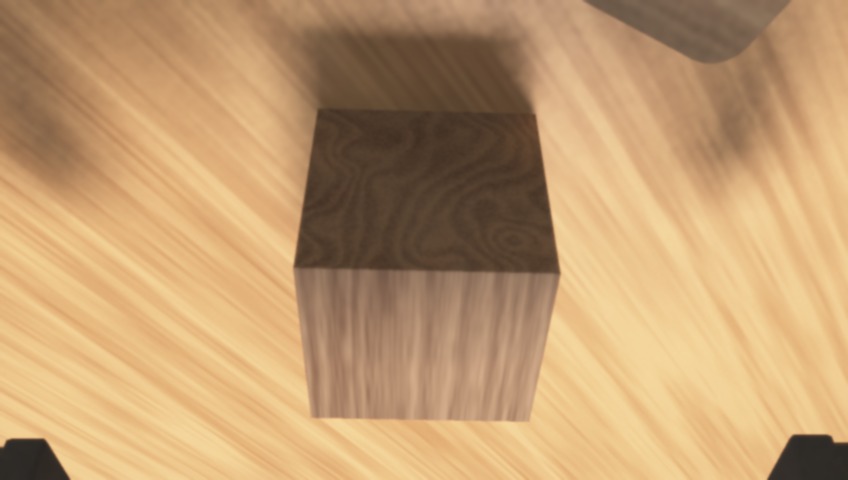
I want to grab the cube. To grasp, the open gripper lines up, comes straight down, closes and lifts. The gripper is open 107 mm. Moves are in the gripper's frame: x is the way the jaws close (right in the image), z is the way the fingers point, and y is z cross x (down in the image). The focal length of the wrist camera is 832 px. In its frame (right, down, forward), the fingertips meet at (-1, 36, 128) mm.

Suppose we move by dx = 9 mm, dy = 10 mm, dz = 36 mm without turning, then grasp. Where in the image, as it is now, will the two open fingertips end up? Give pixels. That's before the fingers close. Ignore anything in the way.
(188, 332) and (743, 329)

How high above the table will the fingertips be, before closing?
20 mm

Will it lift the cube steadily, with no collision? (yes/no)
yes

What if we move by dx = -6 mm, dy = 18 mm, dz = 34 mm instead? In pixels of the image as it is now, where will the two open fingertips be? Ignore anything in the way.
(122, 366) and (661, 363)
